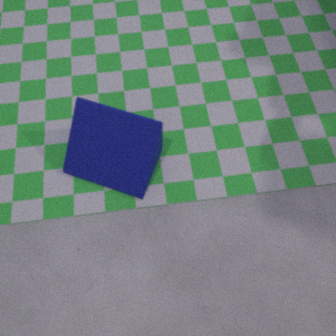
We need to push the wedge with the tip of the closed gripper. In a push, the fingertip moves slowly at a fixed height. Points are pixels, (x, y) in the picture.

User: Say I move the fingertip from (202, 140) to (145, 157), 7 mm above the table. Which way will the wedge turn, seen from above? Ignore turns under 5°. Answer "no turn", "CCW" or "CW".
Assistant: CW
